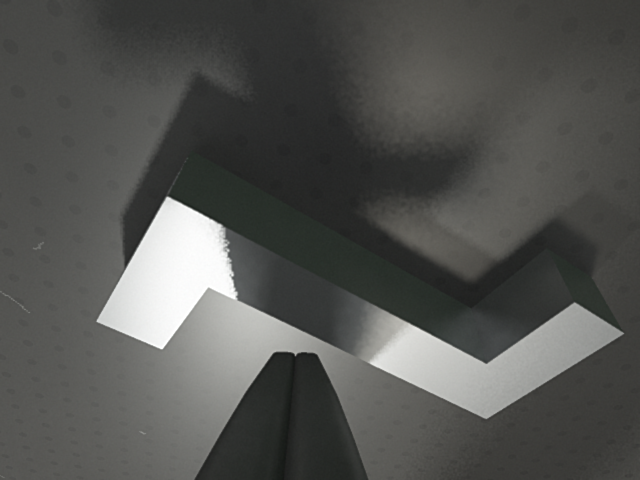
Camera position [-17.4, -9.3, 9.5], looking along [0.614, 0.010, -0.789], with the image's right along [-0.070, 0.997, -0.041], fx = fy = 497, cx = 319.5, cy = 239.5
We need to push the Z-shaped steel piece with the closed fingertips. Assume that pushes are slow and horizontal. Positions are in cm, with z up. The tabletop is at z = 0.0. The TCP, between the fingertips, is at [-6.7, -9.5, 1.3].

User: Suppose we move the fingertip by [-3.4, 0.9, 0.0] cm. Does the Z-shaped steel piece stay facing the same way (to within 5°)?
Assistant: No.

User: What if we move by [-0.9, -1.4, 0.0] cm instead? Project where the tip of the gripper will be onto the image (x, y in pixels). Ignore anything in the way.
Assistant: [240, 340]

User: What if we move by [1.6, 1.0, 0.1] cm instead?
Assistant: [329, 409]
